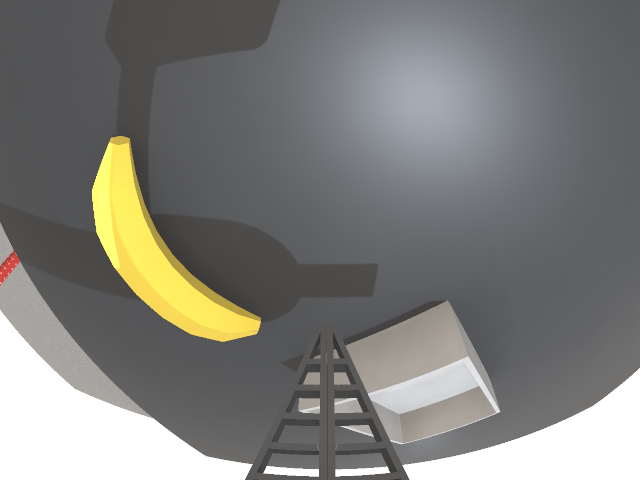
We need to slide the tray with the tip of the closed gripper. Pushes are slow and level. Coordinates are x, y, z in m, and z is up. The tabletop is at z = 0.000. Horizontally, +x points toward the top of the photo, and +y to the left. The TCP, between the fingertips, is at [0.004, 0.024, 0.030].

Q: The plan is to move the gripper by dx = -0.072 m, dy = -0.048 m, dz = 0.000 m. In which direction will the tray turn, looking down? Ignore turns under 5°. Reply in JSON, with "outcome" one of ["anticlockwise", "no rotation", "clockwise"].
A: {"outcome": "no rotation"}
